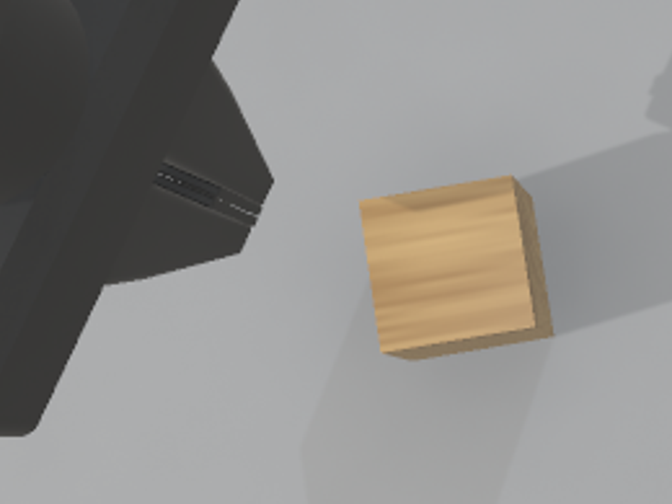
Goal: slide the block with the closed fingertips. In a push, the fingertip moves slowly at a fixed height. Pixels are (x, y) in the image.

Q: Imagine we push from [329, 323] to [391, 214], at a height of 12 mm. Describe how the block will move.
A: It slides, and turns clockwise by about 30° (seen from above).
